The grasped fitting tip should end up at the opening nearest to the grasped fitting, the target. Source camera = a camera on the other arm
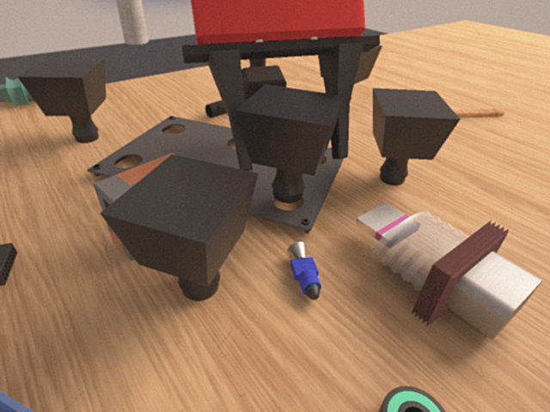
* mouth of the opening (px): (288, 200)
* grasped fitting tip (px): (287, 194)
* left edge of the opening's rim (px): (272, 199)
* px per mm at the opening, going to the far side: 0.8
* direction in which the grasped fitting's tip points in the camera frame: [-0.03, 0.80, 0.60]
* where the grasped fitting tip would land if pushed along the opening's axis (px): (287, 203)
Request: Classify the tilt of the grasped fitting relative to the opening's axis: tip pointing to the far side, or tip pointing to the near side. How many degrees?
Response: 1° to the near side
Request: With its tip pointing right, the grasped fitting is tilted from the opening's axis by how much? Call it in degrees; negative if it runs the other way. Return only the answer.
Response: 0
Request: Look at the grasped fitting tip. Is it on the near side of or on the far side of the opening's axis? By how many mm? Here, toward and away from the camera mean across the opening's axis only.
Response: 3.6 mm to the near side
